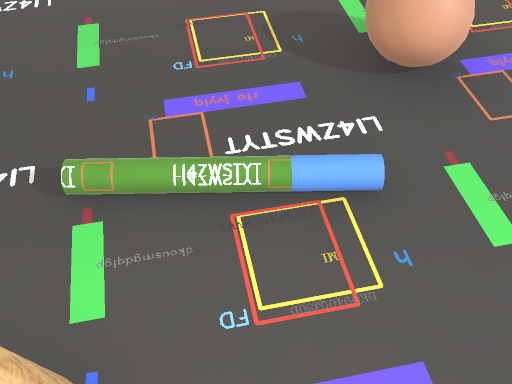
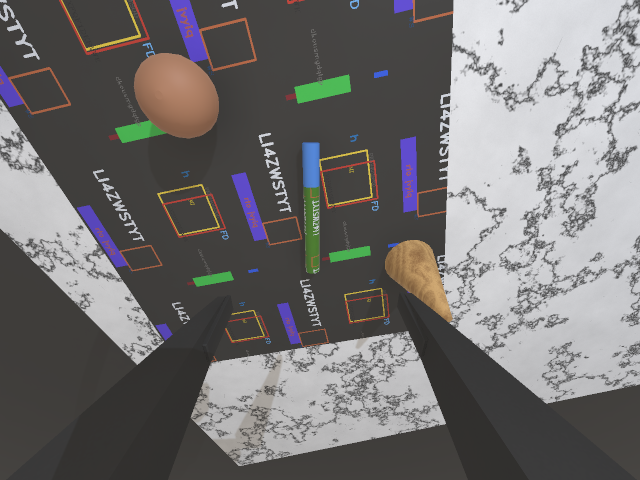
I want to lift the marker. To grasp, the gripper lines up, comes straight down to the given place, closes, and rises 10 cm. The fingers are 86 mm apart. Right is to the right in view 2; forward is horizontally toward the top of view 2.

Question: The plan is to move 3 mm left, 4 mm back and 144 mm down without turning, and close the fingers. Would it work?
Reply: Yes.

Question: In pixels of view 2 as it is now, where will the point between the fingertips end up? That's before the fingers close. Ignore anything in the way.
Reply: (312, 213)

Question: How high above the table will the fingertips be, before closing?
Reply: 8 mm

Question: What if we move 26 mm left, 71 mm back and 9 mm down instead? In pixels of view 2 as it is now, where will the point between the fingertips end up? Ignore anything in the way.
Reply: (277, 374)

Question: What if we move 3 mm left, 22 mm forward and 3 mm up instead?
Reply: (309, 268)

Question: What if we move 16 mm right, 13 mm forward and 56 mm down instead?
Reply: (338, 232)

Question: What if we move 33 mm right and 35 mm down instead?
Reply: (365, 264)
